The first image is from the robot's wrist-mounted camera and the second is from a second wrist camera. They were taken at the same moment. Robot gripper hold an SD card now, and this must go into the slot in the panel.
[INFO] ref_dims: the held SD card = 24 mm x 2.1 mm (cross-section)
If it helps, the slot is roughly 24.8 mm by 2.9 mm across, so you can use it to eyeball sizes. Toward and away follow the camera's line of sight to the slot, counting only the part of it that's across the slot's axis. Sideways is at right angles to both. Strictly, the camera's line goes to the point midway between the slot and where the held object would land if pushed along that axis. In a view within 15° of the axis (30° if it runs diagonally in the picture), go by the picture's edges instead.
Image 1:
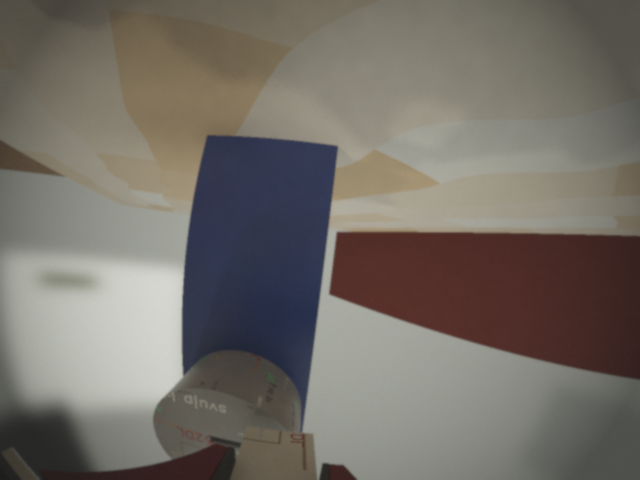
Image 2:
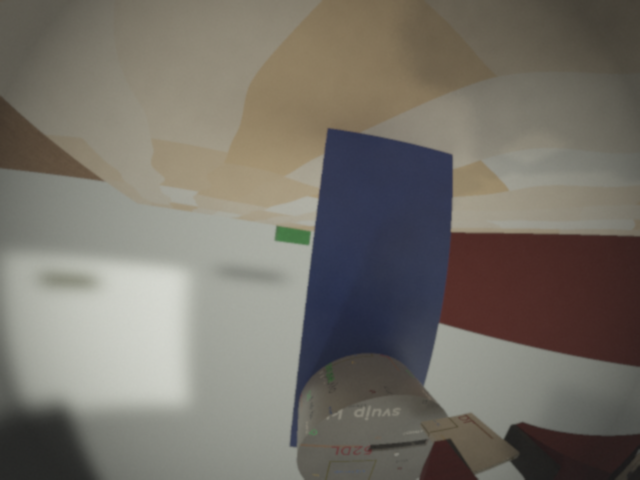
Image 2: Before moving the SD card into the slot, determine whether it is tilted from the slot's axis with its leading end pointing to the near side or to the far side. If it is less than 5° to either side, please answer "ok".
ok
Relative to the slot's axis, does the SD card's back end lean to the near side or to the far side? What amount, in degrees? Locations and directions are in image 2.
1° to the near side
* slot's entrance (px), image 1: (239, 445)
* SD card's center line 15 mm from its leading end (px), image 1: (276, 459)
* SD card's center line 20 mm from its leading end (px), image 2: (473, 447)
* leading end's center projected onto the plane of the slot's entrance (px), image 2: (443, 415)
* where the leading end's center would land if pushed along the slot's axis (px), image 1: (280, 427)
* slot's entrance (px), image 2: (399, 445)
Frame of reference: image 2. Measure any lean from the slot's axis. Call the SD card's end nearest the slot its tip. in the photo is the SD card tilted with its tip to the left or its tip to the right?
left
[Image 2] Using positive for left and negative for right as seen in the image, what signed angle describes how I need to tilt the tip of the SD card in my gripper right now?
-2°
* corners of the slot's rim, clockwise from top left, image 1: (209, 436), (270, 448), (269, 453), (210, 441)
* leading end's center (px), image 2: (446, 419)
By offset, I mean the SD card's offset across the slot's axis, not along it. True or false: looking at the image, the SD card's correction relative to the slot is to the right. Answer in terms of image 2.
False
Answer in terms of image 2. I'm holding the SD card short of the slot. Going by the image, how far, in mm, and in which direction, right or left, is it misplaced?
21.2 mm, right
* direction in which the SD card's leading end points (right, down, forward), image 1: [-0.07, 0.07, 1.00]
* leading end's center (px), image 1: (279, 432)
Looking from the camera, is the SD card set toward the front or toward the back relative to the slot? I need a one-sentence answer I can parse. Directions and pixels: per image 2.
It is set toward the front.
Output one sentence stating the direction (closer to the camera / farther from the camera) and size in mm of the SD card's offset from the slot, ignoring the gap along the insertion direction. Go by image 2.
The SD card is 1.4 mm closer to the camera.
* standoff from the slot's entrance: 0.28 cm
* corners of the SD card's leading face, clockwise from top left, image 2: (421, 421), (471, 412), (469, 416), (419, 425)
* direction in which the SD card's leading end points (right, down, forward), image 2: [-0.07, 0.07, 1.00]
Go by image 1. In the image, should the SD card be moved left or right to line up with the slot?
Left
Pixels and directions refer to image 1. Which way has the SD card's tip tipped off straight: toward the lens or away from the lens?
Away from the lens, by 2°.
